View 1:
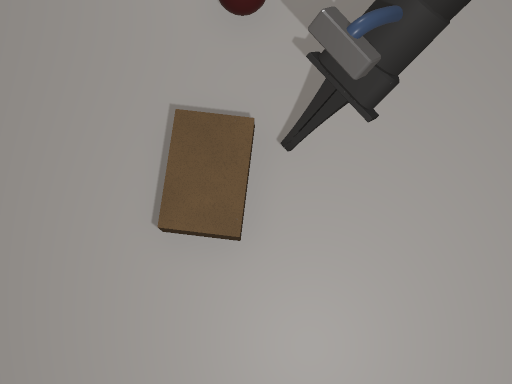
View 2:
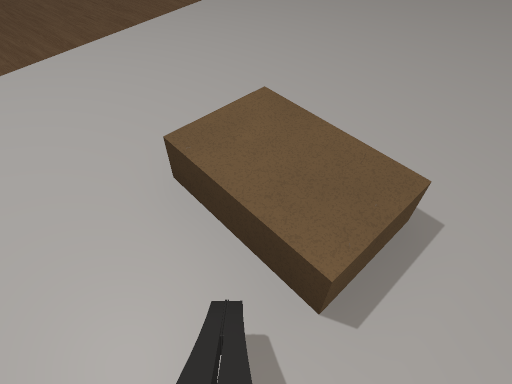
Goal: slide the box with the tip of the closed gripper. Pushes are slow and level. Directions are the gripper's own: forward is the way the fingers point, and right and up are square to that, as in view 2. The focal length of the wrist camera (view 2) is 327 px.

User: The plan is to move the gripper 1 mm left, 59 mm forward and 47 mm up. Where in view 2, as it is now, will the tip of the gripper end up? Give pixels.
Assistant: [231, 178]

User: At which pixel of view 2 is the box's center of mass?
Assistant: [286, 179]

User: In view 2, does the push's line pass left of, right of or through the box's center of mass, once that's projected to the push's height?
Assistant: Left of it

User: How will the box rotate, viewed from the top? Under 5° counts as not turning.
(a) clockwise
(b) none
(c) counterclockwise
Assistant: a
